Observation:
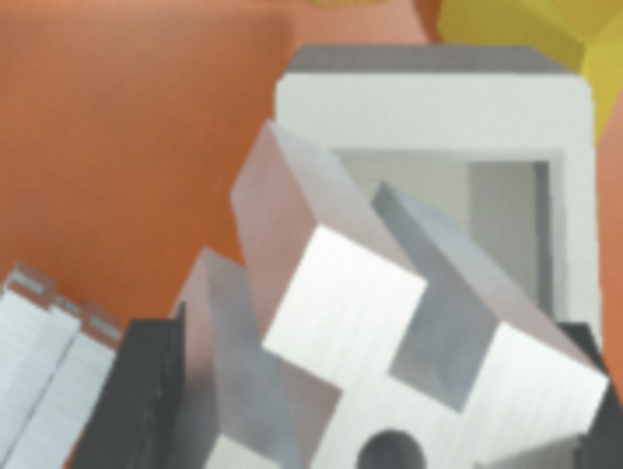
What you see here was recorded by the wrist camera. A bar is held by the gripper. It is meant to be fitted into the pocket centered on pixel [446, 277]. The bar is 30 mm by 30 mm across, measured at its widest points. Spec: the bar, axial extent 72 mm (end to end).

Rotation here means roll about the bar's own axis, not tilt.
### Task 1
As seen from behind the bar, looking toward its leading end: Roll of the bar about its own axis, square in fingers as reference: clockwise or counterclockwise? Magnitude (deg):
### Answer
Clockwise, 27°
